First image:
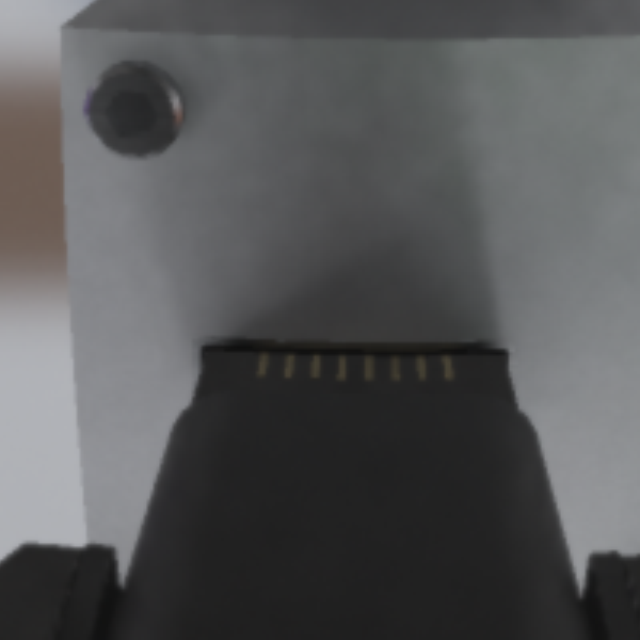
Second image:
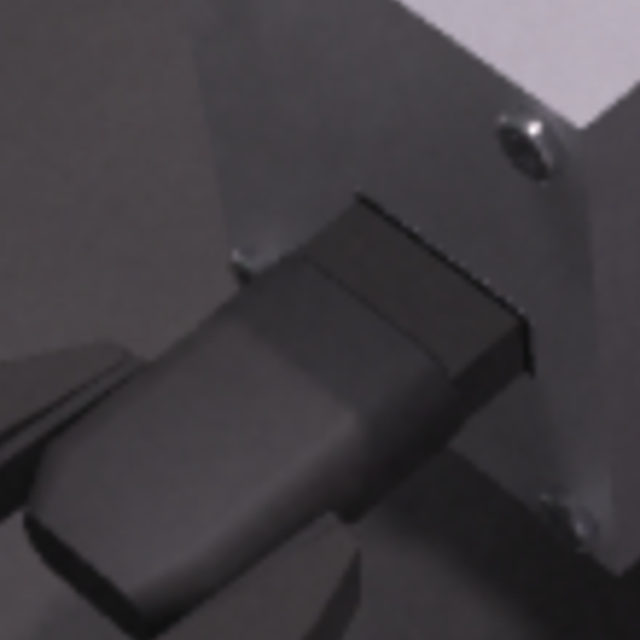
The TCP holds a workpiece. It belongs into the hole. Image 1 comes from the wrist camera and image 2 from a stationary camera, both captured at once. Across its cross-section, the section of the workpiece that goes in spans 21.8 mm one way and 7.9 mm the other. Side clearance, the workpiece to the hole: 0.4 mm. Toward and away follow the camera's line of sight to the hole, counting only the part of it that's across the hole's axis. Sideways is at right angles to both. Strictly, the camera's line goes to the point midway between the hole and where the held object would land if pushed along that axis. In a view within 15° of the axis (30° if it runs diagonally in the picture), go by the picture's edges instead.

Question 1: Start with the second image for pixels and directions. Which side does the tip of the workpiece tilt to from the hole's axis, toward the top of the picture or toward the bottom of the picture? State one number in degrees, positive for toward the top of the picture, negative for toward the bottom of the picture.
0.0

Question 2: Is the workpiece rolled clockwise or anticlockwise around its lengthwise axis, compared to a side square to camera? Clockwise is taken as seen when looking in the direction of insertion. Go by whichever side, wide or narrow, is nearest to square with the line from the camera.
anticlockwise
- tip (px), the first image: [355, 398]
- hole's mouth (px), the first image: [354, 398]
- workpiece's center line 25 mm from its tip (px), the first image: [351, 606]
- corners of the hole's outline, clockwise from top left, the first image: [200, 343], [509, 347], [503, 443], [202, 438]
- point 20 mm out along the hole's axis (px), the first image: [351, 554]
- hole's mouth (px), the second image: [444, 283]
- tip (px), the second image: [442, 283]
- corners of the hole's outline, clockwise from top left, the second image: [357, 192], [526, 318], [532, 374], [366, 249]
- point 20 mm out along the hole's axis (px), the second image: [289, 411]
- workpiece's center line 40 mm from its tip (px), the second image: [125, 547]
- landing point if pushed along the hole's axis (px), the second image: [443, 282]
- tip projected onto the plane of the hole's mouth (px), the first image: [355, 398]
